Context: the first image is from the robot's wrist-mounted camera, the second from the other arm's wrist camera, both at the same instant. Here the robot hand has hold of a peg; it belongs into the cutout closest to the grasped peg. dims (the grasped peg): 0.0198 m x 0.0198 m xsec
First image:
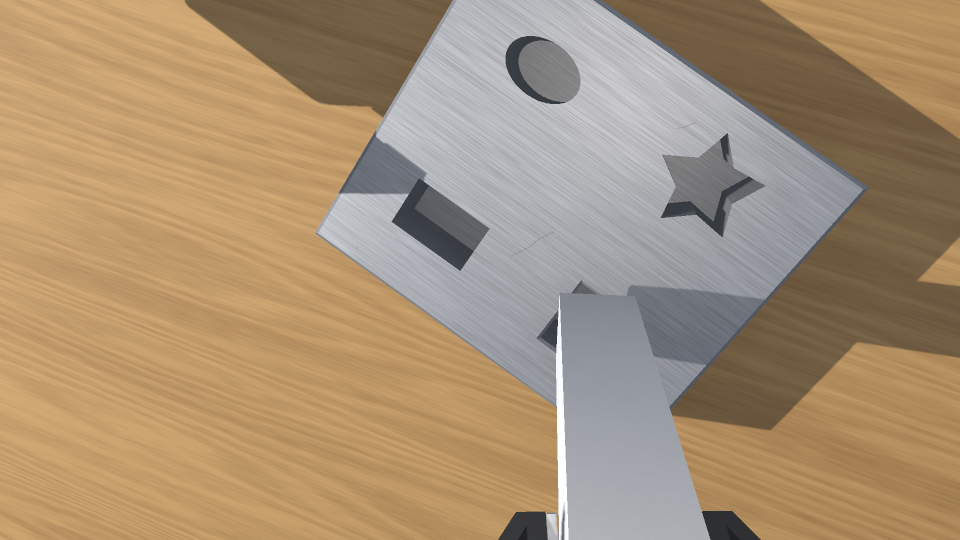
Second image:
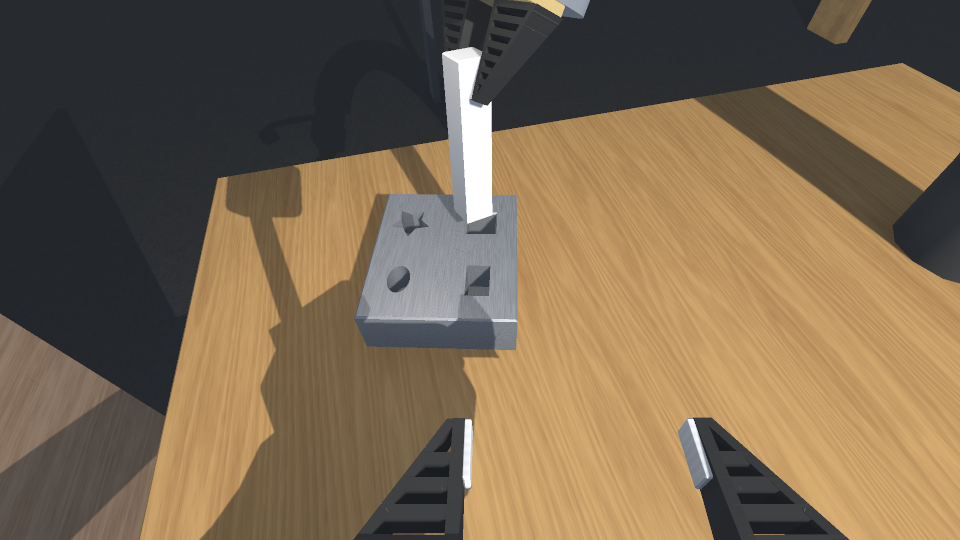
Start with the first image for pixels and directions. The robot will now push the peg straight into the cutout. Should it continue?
No. Tilt the peg's back end 7° left and 4° toward the camera, pivoting on its leading end. Turn it 32° clockwise, as seen from its back end. Shift the peg 1.0 mm left and 5.7 mm away from the camera. Then slide it straight in.
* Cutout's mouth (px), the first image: (589, 332)
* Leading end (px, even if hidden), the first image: (594, 327)
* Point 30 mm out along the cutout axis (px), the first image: (582, 373)
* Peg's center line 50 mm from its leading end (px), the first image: (608, 425)
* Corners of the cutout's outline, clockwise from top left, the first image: (581, 284), (641, 326), (597, 379), (540, 338)
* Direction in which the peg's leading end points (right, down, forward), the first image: [0.10, -0.33, 0.94]
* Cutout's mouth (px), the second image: (481, 223)
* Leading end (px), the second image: (473, 213)
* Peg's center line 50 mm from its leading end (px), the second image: (470, 147)
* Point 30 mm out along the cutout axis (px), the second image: (480, 190)
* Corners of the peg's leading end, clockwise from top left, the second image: (456, 211), (478, 203), (490, 216), (468, 223)
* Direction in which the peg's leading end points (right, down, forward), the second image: [0.01, 0.73, 0.68]
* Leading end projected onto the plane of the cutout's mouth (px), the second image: (473, 224)
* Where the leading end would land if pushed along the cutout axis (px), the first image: (596, 314)
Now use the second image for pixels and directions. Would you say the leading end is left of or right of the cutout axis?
Left
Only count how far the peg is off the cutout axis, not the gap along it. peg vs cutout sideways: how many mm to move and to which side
5.6 mm, right
